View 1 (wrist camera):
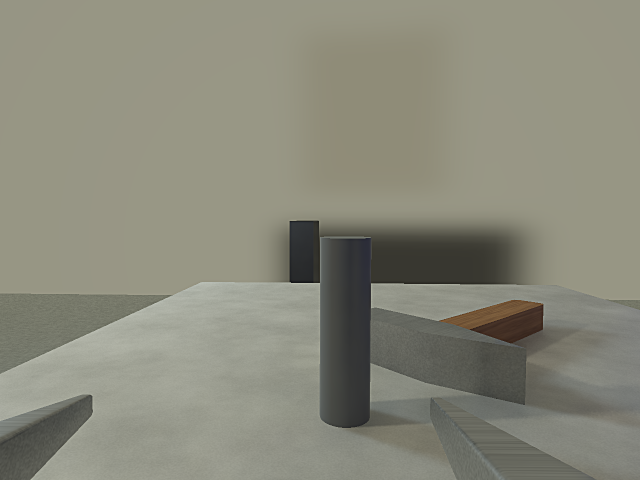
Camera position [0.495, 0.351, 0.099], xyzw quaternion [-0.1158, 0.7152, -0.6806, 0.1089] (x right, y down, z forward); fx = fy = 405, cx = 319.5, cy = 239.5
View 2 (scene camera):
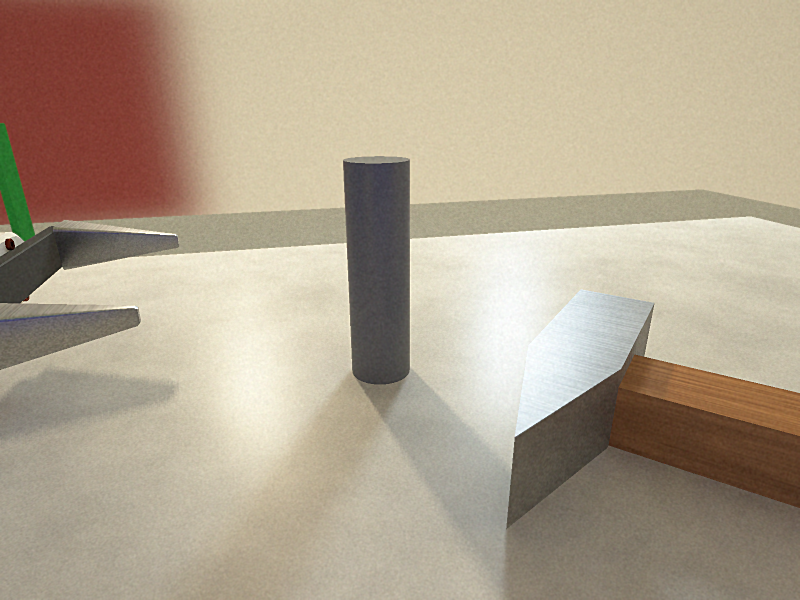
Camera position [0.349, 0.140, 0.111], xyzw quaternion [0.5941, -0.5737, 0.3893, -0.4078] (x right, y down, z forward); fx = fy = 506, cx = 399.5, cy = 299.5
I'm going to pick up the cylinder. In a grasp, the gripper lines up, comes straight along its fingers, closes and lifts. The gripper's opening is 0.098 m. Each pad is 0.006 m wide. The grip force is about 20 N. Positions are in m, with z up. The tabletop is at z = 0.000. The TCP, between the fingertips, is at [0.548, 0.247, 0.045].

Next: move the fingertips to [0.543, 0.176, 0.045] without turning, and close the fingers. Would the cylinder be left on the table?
Yes

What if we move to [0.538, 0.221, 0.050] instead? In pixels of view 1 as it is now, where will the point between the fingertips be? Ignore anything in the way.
[320, 364]

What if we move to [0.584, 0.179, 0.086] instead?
[256, 246]

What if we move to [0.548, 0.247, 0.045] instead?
[260, 405]
